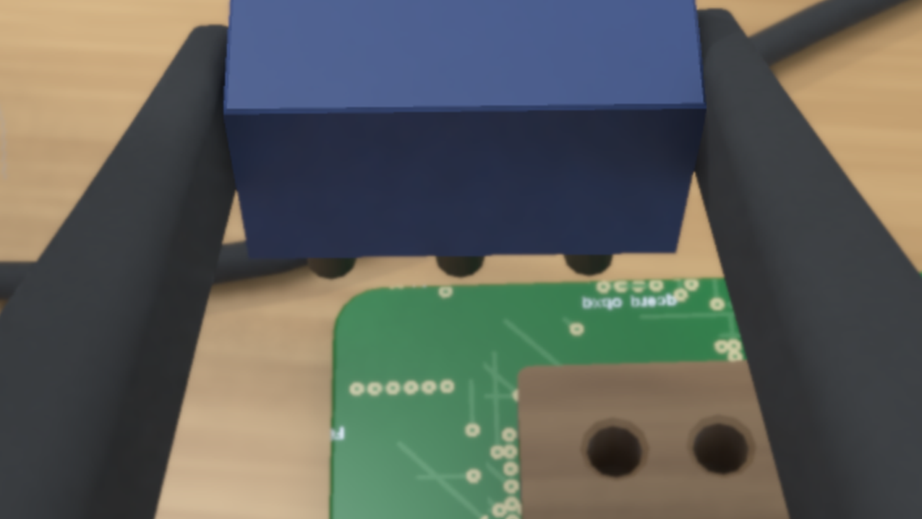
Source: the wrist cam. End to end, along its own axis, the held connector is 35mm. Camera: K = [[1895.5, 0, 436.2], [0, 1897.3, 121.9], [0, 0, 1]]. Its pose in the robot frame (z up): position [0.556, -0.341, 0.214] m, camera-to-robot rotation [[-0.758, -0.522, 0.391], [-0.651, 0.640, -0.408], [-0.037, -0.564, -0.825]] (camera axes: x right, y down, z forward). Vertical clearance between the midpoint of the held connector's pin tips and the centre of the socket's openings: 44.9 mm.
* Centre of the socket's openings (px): (721, 446)
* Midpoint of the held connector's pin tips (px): (460, 255)
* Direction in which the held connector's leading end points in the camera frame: [0.00, 0.54, 0.84]
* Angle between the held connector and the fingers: 56°
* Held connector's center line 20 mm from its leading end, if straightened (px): (453, 136)
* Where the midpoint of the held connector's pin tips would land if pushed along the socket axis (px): (470, 456)

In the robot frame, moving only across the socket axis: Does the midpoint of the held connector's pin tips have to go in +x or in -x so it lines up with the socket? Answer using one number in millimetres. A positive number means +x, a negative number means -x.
-21.0

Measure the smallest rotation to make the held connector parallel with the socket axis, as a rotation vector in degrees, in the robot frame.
[0, 3, 0]

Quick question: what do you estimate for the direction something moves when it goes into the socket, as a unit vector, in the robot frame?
[0.00, 0.00, -1.00]

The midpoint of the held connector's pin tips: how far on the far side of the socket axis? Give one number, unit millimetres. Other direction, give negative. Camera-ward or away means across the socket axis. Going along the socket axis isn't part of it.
-4.1

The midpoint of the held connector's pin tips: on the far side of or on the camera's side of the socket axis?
Camera's side

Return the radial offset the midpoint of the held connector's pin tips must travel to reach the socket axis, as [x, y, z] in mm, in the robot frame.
[-21.0, -19.0, 0.0]

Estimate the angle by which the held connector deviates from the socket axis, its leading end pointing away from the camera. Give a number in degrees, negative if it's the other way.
1

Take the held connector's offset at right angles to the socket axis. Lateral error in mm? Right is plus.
-28.0 mm

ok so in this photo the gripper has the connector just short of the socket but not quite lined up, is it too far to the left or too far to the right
too far to the left

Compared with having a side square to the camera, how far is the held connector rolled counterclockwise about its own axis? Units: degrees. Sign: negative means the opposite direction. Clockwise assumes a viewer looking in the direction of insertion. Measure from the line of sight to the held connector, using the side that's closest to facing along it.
2

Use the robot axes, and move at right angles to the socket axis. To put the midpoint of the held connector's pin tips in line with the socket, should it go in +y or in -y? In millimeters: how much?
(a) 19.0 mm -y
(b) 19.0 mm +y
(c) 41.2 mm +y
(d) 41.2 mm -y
a

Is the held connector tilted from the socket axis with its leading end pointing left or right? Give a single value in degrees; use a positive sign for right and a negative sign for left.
-2

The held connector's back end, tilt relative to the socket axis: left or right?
Right
